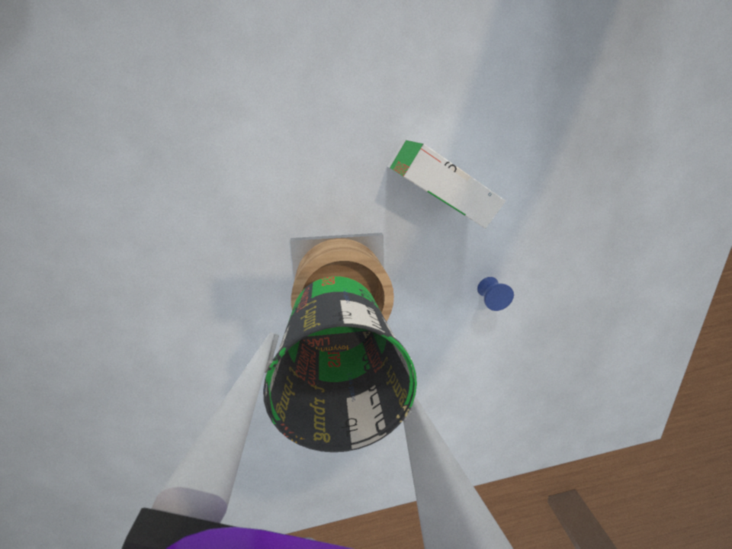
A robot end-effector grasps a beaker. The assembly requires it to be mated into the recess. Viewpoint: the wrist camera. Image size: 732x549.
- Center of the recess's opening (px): [343, 301]
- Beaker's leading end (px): [335, 316]
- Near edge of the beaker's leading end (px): [330, 276]
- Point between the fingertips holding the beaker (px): [340, 363]
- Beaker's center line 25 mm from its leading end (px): [337, 335]
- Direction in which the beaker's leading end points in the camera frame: [-0.13, -0.31, 0.94]
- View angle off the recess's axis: 23.1°
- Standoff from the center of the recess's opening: 11.7 mm
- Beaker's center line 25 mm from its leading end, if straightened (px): [337, 335]
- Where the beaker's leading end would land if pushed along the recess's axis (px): [334, 308]

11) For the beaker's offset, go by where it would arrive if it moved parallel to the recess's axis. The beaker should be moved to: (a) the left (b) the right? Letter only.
b

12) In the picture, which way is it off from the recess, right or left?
left

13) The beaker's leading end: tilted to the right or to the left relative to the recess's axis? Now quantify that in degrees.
0.0°

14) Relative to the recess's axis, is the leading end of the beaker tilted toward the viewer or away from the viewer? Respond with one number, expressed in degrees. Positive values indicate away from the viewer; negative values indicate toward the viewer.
0.0

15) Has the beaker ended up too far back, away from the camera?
Yes

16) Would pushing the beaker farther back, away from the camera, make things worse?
Yes
